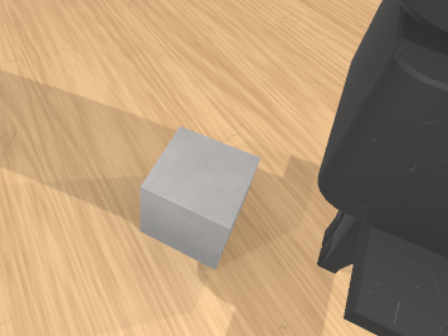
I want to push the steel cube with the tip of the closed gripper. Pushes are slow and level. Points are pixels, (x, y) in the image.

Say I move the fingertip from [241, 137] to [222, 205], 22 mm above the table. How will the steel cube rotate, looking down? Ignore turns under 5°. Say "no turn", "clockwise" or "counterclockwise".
clockwise
